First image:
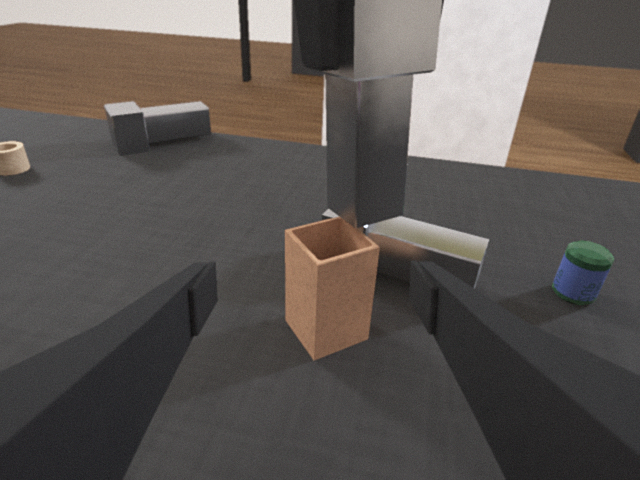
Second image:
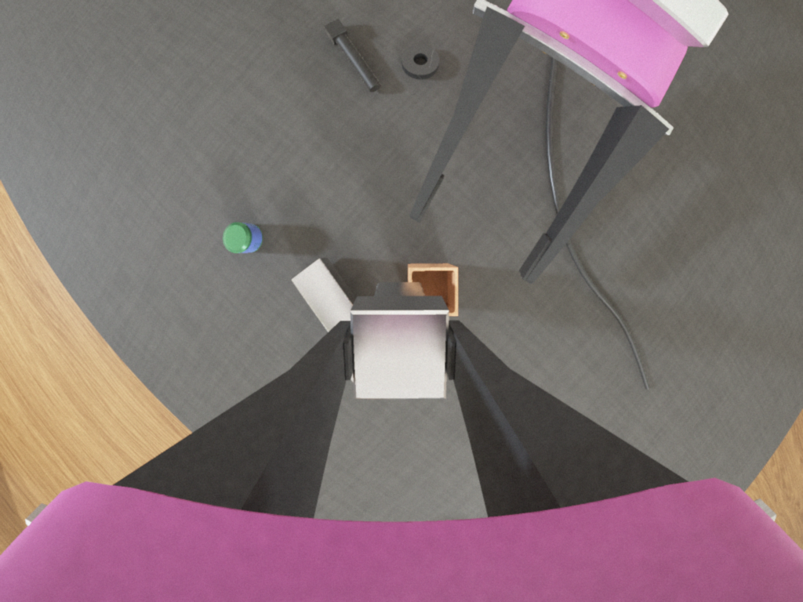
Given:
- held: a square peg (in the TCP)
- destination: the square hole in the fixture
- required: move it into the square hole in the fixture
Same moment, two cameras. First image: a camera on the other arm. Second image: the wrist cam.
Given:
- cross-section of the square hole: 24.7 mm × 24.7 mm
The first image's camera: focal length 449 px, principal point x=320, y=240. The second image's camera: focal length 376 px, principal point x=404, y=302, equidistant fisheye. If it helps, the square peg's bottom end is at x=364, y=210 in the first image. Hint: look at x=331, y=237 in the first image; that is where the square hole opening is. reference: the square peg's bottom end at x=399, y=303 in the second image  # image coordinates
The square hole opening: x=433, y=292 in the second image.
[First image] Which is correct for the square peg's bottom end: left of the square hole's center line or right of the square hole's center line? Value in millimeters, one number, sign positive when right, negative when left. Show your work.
Tip at x=364, y=210, square hole at x=331, y=237
Gap along the axis ≈ 5.0 mm
Pushed straight in, it lands at x=363, y=221
Its miss has a component of 30.9 px right
Scale that way ≈ 2.39 px/mm
Offset = 30.9 / 2.39 = 12.9 mm
So: 12.9
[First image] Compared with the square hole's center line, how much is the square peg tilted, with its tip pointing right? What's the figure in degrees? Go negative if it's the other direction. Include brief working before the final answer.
Tip at x=364, y=210
50 mm back along its center line: x=367, y=89
If it were straight, that would be at x=376, y=91
The difference has a component of 8.6 px left
At about 2.71 px/mm, that's 8.6 / 2.71 = 3.2 mm
Its tail end leans asin(3.2 / 50) = 4° that way, so its tip points right
So: 4
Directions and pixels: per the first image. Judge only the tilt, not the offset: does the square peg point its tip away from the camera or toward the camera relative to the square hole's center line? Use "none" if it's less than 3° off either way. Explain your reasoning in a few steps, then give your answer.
Tip at x=364, y=210
50 mm back along its center line: x=367, y=89
If it were straight, that would be at x=376, y=91
The difference has a component of 2.2 px away from the camera
At about 0.67 px/mm, that's 2.2 / 0.67 = 3.3 mm
Its tail end leans asin(3.3 / 50) = 4° that way, so its tip points toward the camera
So: toward
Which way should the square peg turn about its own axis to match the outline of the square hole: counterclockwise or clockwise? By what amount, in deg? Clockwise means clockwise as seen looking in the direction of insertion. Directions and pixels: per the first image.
counterclockwise, 1°
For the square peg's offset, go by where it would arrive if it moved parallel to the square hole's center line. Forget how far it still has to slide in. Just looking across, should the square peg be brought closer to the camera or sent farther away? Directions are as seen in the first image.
closer
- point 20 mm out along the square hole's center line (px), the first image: x=333, y=193
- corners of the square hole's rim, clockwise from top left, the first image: x=290, y=230, x=341, y=217, x=373, y=245, x=319, y=261
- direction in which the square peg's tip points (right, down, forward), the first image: [0.02, 0.88, 0.47]
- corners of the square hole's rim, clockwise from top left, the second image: x=411, y=270, x=455, y=270, x=455, y=312, x=412, y=313
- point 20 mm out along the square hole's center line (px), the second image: x=436, y=296
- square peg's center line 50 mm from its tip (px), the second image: x=399, y=330
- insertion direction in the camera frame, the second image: [0.00, -0.14, 0.99]
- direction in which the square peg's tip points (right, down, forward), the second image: [-0.01, -0.23, 0.97]
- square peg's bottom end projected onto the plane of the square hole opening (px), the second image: x=399, y=302
